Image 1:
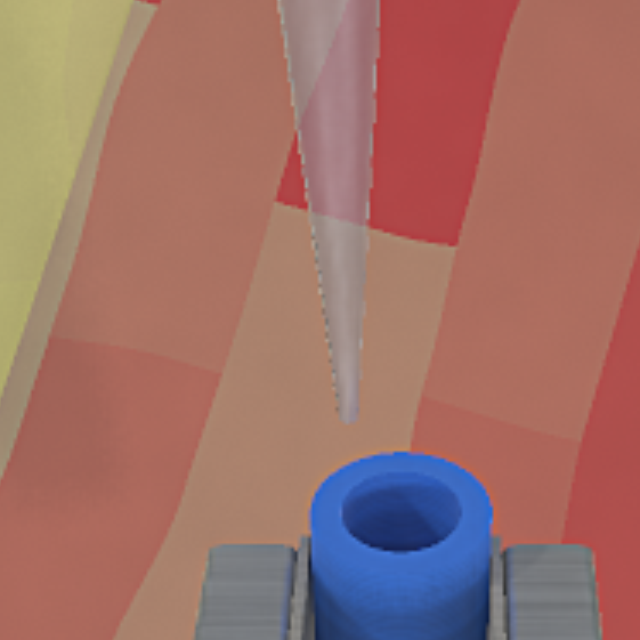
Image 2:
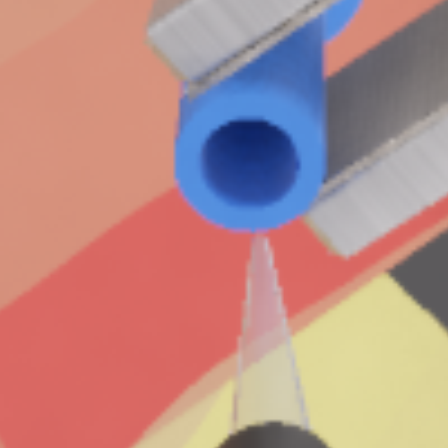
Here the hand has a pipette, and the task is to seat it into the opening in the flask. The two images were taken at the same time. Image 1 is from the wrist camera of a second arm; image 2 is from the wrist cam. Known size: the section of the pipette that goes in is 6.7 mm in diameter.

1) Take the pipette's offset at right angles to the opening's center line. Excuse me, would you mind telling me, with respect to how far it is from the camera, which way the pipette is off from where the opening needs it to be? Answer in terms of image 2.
Too far from the camera

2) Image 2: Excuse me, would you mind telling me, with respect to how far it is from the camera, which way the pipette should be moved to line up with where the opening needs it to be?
Nearer the camera

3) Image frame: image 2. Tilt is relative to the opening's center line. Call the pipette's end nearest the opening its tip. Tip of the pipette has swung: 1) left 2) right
1

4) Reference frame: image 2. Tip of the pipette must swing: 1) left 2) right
2

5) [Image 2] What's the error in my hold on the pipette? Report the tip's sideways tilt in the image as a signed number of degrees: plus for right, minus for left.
-2°

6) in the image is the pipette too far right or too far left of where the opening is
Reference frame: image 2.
too far right

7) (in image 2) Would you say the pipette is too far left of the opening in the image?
No
